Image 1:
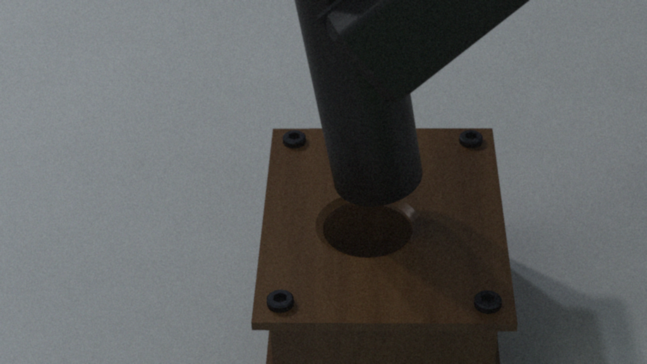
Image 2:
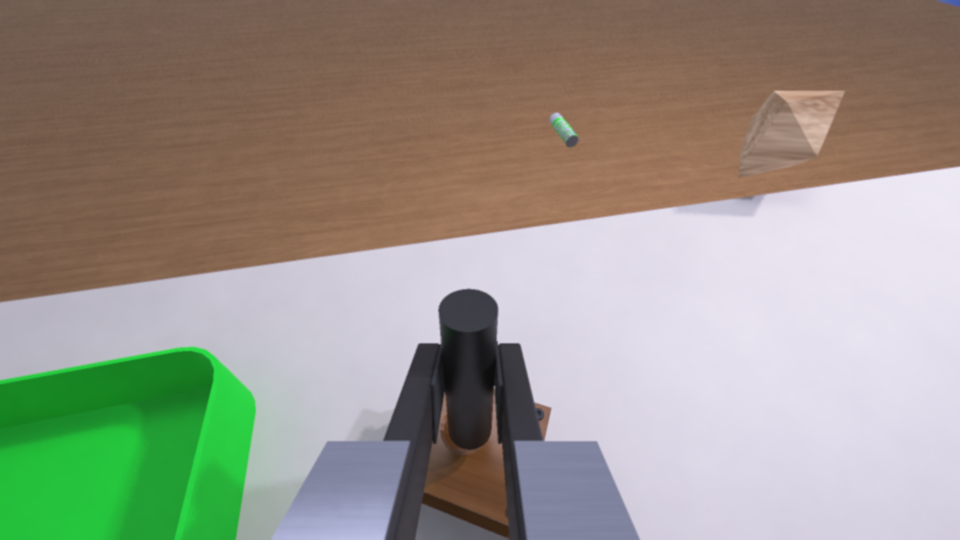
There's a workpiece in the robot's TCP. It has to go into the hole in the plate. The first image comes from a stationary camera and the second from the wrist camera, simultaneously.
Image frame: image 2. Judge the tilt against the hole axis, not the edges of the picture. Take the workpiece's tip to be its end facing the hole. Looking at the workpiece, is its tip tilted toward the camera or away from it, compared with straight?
toward

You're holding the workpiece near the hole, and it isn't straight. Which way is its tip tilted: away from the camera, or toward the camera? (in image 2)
toward
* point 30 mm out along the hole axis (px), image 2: (462,402)
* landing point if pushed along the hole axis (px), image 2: (470,436)
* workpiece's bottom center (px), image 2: (469,428)

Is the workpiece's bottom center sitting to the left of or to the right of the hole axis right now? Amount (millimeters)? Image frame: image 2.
right, 2.4 mm
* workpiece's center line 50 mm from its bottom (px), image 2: (469,357)
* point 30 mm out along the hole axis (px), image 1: (367,110)
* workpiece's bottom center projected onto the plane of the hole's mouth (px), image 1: (378,214)
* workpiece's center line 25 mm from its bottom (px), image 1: (360,82)
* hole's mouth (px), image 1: (367,224)

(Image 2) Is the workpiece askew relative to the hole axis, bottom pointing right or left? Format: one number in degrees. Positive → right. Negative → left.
-1
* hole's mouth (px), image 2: (464,428)
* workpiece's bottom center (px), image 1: (378,176)

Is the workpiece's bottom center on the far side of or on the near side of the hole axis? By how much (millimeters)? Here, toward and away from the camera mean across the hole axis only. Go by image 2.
near side, 3.5 mm

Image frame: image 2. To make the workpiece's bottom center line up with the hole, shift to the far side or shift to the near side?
far side

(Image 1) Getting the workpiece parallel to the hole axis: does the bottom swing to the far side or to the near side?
near side
